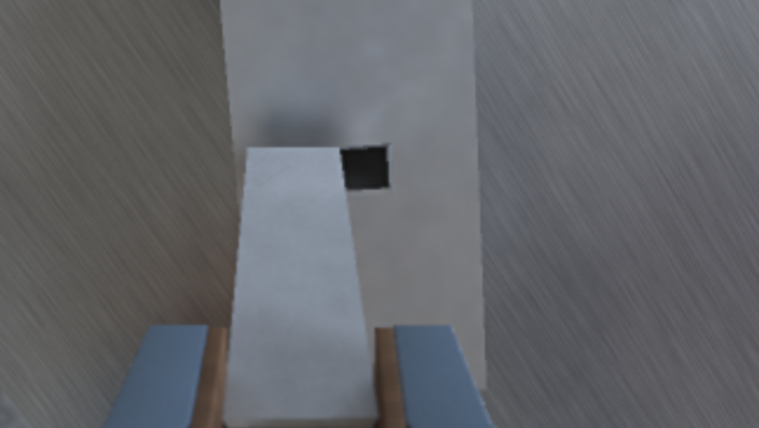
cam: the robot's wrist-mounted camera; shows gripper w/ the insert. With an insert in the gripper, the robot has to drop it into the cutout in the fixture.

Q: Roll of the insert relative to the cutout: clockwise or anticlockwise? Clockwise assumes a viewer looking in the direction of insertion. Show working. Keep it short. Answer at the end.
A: Across its leading end, its midline runs from (251, 168) to (335, 167)
Matched to the cutout, that would run from (251, 171) to (335, 164)
So it's rolled about 4° clockwise
=> clockwise
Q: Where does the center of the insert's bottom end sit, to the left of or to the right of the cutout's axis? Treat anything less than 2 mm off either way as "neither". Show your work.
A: Leading end at (293, 167), cutout at (344, 172)
Gap along the axis ≈ 9.3 mm
Pushed straight in, it lands at (294, 151)
Its miss has a component of 50.2 px to the left
Scale that way ≈ 4.53 px/mm
Offset = 50.2 / 4.53 = 11.1 mm
=> left
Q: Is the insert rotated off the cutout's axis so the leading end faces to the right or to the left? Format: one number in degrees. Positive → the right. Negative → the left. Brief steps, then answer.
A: Leading end at (293, 167)
50 mm back along its center line: (296, 271)
If it were straight, that would be at (287, 279)
The difference has a component of 8.6 px to the right
At about 5.9 px/mm, that's 8.6 / 5.9 = 1.5 mm
Its tail end leans asin(1.5 / 50) = 2° that way, so its leading end points to the left
=> -2
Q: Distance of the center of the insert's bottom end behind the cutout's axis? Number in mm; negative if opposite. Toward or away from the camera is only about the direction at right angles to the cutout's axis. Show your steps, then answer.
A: Leading end at (293, 167), cutout at (344, 172)
Gap along the axis ≈ 9.3 mm
Pushed straight in, it lands at (294, 151)
Its miss has a component of 20.4 px toward the viewer
Scale that way ≈ 4.24 px/mm
Offset = 20.4 / 4.24 = 4.8 mm
=> -4.8
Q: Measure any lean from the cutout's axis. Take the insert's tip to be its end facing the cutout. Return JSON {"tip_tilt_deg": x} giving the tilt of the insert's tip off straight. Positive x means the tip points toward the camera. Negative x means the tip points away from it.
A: {"tip_tilt_deg": -2}
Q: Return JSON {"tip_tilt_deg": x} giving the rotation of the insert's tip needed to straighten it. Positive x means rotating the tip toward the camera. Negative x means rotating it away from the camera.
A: {"tip_tilt_deg": 2}
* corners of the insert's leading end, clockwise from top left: (250, 149), (335, 148), (335, 185), (251, 186)
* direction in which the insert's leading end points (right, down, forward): [-0.03, -0.21, 0.98]
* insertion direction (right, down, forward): [0.00, -0.24, 0.97]
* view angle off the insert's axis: 20°
